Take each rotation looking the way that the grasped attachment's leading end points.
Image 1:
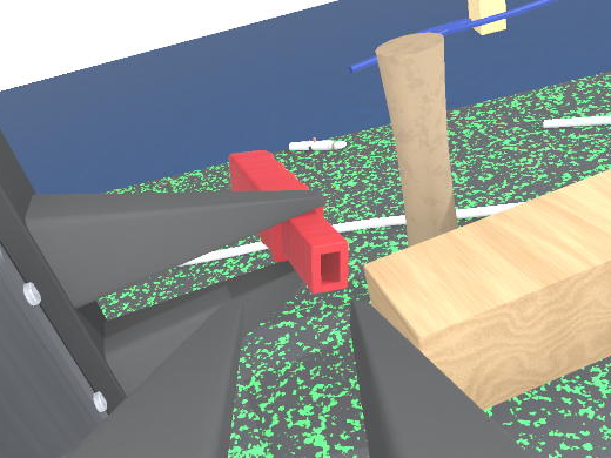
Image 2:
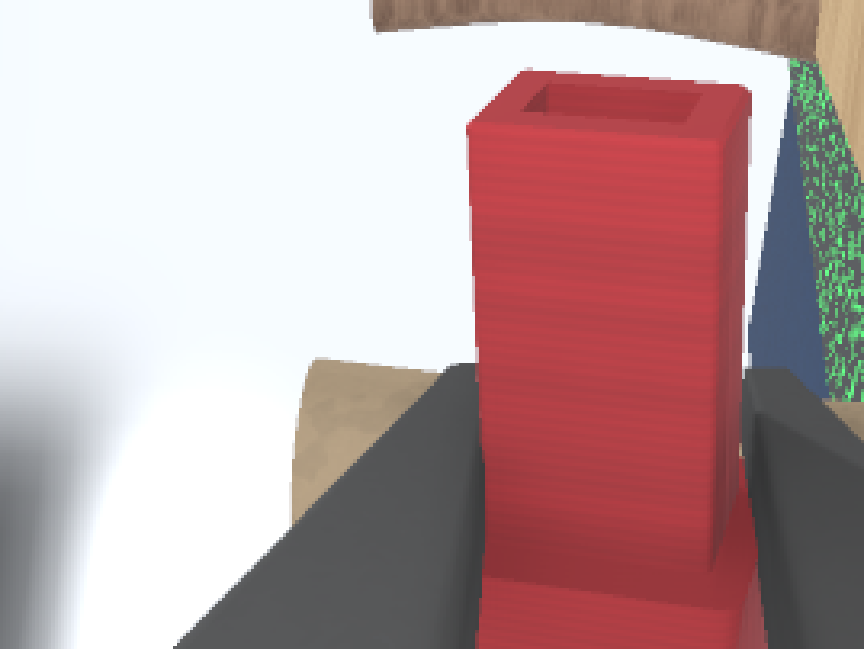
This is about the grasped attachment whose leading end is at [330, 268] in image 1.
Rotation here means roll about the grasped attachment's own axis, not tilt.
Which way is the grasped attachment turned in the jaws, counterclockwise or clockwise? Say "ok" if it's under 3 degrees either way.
counterclockwise
